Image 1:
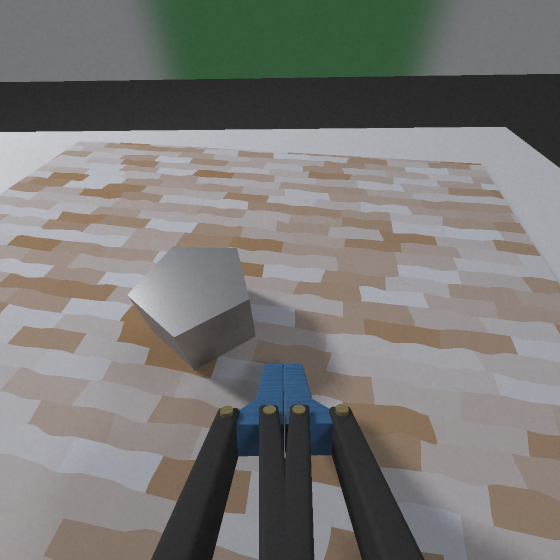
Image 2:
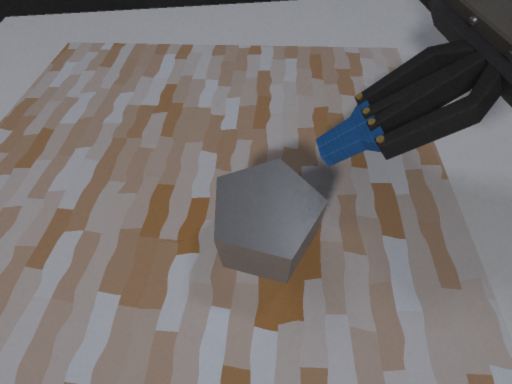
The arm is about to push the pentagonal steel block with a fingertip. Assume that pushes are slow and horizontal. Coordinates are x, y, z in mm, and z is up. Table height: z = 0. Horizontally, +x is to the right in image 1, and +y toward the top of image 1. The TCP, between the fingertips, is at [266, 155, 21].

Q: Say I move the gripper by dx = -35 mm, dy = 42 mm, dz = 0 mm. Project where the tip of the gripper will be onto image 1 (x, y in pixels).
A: [223, 305]

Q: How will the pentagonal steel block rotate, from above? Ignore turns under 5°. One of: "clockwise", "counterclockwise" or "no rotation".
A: counterclockwise

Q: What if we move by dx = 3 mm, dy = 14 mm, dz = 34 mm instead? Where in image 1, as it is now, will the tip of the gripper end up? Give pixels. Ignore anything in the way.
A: [290, 311]

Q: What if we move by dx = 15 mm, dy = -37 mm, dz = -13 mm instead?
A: [319, 469]

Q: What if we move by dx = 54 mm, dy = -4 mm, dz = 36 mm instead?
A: [424, 348]
